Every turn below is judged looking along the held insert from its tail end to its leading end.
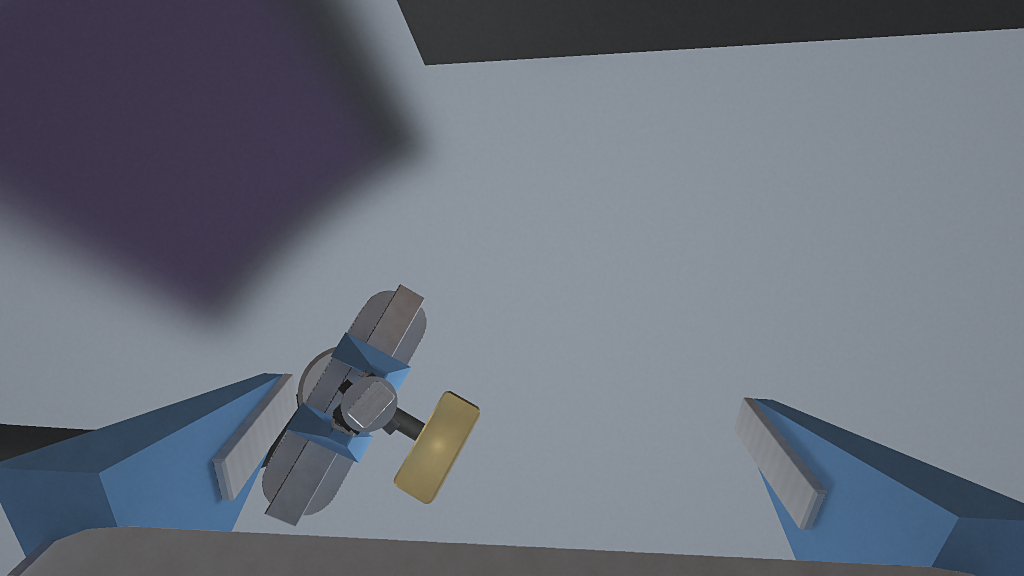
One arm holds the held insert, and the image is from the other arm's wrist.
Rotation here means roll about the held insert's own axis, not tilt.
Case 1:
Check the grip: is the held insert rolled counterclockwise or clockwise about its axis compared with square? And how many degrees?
15° counterclockwise
